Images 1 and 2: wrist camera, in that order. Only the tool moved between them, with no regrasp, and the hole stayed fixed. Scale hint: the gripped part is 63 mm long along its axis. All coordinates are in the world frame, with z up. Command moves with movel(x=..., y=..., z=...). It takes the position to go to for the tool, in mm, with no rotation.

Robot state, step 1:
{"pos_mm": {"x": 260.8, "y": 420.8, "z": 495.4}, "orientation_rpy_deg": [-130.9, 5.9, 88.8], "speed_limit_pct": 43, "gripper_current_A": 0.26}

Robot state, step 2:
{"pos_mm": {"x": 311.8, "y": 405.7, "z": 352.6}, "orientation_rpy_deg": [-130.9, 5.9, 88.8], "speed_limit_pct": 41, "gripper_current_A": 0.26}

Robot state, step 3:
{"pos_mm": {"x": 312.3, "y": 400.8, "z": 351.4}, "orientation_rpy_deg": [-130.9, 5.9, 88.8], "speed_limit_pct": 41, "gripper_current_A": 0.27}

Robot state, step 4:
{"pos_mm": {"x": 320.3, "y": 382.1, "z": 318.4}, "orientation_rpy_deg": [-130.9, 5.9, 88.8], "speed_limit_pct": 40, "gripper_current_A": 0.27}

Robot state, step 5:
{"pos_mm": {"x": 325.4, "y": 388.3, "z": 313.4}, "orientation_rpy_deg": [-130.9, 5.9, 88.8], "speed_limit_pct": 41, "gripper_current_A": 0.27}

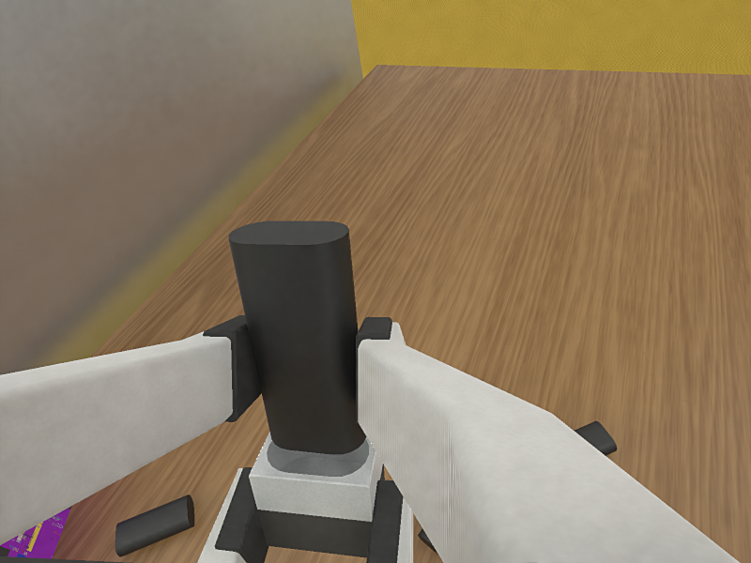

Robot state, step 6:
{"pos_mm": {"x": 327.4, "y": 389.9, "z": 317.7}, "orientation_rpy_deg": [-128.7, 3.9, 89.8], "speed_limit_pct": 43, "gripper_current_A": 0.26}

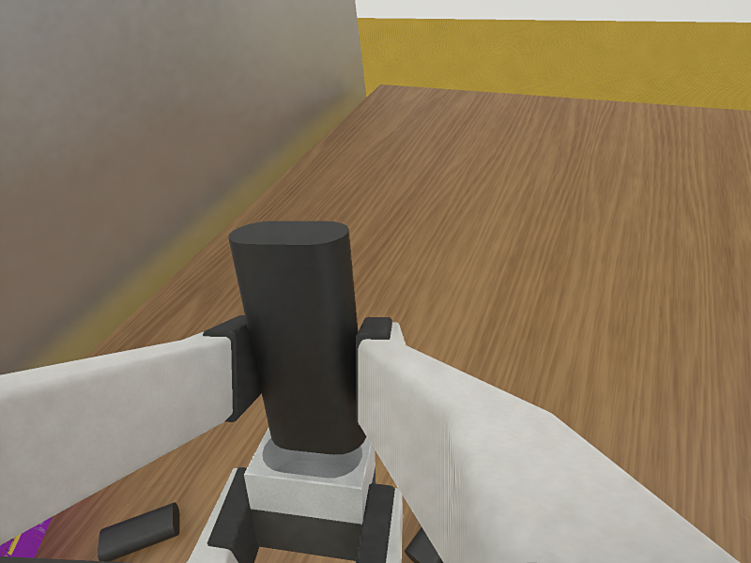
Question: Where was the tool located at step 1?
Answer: {"x": 260.8, "y": 420.8, "z": 495.4}

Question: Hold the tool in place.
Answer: movel(x=327.4, y=389.9, z=317.7)
